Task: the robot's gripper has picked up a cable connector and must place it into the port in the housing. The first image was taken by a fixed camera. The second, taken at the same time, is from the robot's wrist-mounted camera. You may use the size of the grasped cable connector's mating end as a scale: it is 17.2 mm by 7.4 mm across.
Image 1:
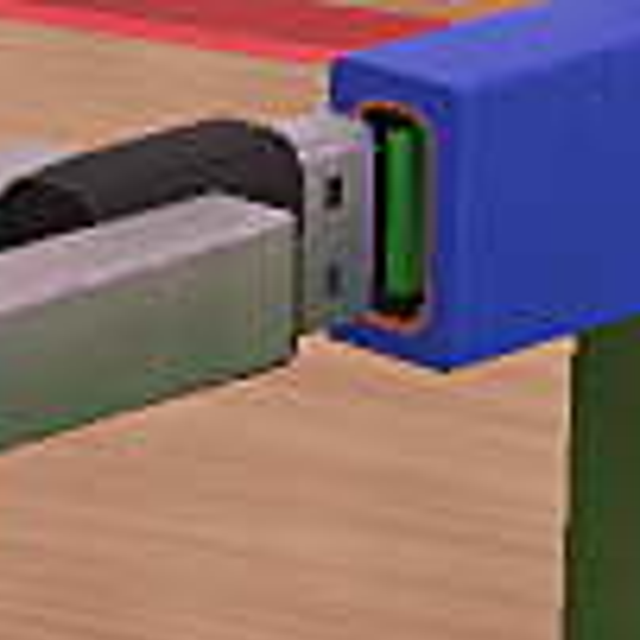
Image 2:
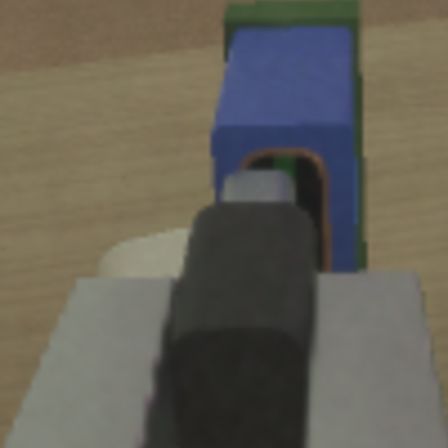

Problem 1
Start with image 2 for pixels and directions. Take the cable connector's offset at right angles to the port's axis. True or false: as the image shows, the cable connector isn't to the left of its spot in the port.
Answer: False
